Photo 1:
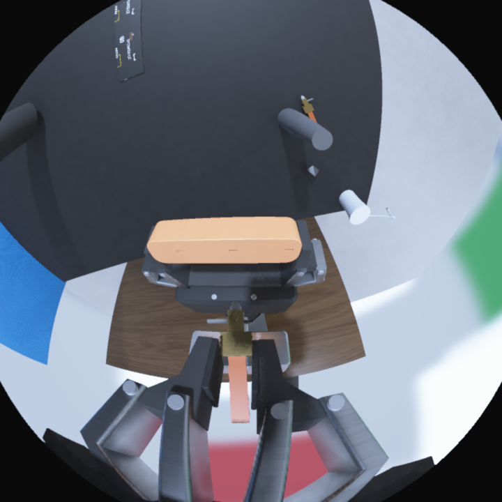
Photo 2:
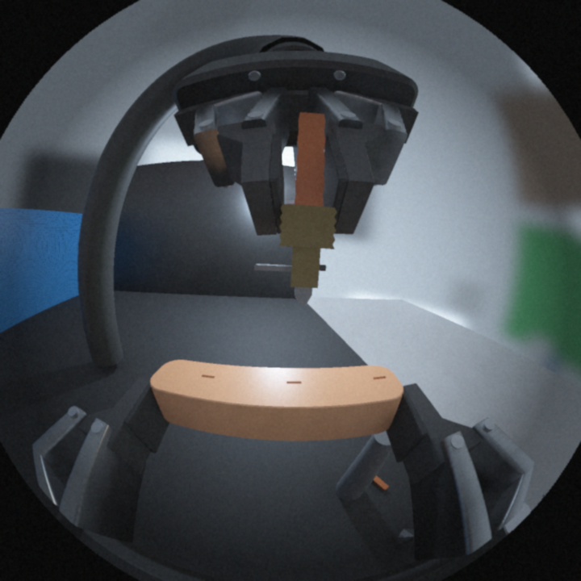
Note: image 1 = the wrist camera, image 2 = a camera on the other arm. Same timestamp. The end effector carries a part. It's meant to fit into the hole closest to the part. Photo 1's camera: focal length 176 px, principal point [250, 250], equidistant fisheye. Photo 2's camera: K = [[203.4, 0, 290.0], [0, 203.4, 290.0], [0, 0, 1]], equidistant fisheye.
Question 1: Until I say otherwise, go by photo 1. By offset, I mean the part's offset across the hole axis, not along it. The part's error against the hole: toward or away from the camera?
Away
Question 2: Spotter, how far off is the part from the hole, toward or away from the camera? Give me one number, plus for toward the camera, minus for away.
-2.6 mm
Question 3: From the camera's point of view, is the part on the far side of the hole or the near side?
The far side
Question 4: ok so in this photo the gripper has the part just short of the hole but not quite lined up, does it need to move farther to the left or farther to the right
farther to the left
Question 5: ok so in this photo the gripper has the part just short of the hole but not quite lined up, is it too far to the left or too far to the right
too far to the right
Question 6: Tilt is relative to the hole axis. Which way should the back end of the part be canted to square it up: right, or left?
It should be canted left.
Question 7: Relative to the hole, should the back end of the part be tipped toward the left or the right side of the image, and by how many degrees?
Toward the left side, 3 degrees
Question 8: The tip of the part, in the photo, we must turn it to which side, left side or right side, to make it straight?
right
